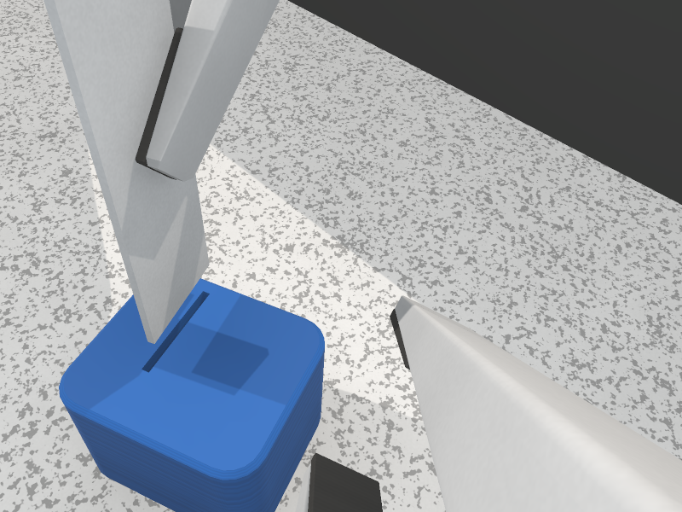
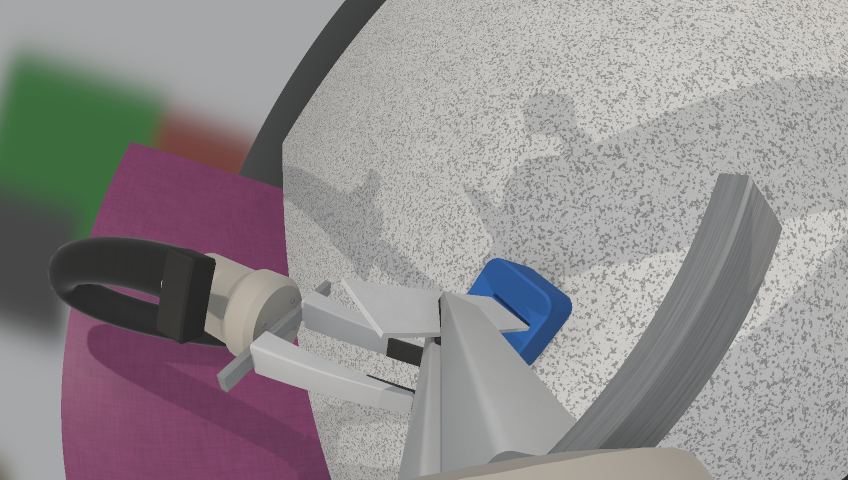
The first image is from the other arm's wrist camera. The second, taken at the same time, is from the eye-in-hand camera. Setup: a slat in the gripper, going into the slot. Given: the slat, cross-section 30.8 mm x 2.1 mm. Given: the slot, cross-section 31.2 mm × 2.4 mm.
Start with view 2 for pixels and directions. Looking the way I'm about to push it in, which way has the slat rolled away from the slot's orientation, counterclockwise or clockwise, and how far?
Counterclockwise, 4°.
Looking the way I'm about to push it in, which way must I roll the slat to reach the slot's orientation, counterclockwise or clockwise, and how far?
Clockwise, 4°.
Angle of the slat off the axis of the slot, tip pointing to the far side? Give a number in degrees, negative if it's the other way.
-1
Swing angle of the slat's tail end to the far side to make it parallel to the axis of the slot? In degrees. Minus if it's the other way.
-1
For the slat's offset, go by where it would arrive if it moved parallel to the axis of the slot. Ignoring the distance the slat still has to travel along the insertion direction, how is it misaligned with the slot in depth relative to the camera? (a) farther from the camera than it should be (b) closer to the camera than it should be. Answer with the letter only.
b
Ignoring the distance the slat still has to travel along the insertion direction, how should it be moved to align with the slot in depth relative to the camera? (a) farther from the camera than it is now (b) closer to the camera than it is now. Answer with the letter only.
a
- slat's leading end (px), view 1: (180, 301)
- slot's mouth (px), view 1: (177, 329)
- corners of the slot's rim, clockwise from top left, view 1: (203, 291), (209, 293), (148, 372), (141, 369)
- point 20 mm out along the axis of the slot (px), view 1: (166, 284)
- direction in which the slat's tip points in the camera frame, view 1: [-0.05, 0.68, 0.73]
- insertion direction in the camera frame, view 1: [-0.04, 0.69, 0.72]
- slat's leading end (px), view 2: (508, 313)
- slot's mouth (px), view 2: (510, 309)
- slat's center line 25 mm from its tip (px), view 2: (484, 312)
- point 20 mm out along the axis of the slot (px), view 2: (493, 308)
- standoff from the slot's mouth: 8 mm
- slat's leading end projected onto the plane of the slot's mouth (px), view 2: (515, 313)
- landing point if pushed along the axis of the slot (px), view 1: (184, 319)
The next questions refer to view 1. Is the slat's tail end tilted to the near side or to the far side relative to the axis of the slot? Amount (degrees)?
1° to the near side
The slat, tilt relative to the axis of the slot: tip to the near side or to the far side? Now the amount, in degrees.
1° to the far side
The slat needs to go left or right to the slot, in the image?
Left
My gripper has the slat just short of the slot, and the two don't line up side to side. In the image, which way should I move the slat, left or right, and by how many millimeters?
Left, 2 mm
